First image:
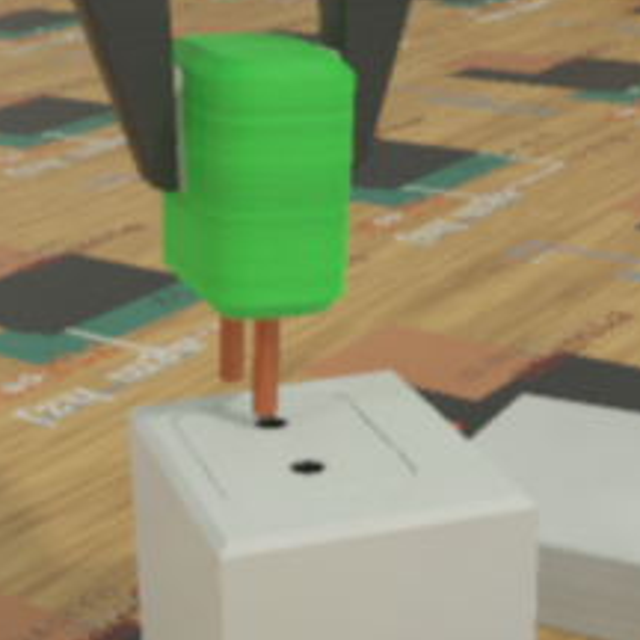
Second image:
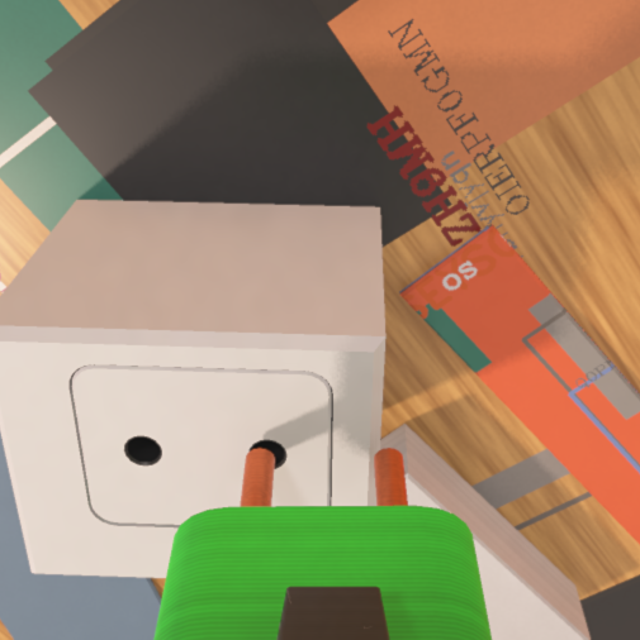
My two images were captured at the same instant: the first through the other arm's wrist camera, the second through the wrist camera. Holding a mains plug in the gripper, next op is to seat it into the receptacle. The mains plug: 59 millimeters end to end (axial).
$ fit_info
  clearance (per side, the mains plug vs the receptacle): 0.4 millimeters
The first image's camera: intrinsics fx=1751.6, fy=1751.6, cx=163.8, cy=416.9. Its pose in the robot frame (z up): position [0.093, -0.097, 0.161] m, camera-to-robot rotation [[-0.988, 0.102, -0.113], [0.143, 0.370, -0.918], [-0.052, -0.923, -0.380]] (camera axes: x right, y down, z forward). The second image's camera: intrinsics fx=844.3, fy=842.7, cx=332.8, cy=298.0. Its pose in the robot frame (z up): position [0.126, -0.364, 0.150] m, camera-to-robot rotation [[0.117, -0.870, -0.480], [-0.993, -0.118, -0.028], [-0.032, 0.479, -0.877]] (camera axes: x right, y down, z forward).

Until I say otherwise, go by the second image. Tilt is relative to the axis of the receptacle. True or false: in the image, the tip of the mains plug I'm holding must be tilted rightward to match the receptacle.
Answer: True

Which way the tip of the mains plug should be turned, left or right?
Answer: It should be turned to the right.

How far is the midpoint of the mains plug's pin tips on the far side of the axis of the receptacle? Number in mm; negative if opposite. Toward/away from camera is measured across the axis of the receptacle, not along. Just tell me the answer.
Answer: -4.2

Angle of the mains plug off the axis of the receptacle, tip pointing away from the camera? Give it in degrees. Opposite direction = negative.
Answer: -3.7

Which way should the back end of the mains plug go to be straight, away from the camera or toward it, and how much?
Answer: Toward the camera, 3.7 degrees.
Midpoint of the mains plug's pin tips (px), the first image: (247, 396)
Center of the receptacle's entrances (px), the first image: (288, 444)
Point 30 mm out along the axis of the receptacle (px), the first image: (284, 266)
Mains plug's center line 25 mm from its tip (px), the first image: (250, 252)
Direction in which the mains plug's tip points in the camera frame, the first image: [-0.01, 0.94, 0.33]
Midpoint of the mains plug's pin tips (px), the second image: (324, 456)
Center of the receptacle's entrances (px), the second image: (205, 453)
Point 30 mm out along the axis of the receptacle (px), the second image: (164, 611)
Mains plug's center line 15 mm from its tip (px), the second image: (324, 535)
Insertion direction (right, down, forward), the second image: [0.03, -0.48, 0.88]
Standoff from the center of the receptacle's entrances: 1.8 mm
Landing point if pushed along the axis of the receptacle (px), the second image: (324, 448)
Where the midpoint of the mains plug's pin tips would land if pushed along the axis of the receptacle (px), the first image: (247, 406)

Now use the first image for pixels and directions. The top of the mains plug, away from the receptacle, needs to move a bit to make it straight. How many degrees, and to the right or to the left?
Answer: 3.2° to the left

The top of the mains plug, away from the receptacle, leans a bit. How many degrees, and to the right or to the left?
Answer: 3.2° to the right
